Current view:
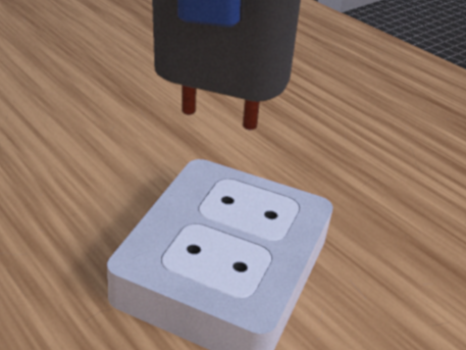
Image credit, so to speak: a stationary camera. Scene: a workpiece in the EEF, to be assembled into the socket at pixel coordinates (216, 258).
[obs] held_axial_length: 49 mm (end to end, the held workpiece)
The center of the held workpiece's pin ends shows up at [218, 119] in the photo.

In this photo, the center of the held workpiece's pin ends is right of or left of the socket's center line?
Left

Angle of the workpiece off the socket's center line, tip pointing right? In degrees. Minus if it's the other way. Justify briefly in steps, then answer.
Tip at [218, 119]
30 mm back along its center line: [223, 30]
If it were straight, that would be at [228, 24]
The difference has a component of 4.5 px left
At about 3.78 px/mm, that's 4.5 / 3.78 = 1.2 mm
Its top leans asin(1.2 / 30) = 2° that way, so its tip points right
Final answer: 2

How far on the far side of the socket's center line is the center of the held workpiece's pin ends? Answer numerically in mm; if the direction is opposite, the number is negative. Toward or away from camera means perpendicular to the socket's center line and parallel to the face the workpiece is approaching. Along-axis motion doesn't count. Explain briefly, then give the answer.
Tip at [218, 119], socket at [216, 258]
Gap along the axis ≈ 71.4 mm
Pushed straight in, it lands at [201, 286]
Its miss has a component of 29.8 px towards the camera
Scale that way ≈ 1.94 px/mm
Offset = 29.8 / 1.94 = 15.4 mm
Final answer: -15.4

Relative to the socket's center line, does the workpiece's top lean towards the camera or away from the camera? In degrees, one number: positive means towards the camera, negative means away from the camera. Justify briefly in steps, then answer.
If it were straight, the workpiece would be seen about 58° from end-on
It's seen about 52° from end-on
Its top leans 58 - 52 = 6° towards the camera, so its tip points away from the camera
Final answer: 6

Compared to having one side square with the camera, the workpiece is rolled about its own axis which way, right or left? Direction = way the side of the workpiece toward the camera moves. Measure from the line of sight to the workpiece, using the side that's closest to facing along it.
Left

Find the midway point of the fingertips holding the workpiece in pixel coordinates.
[228, 1]

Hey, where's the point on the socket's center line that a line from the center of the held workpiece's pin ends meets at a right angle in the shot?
[235, 94]
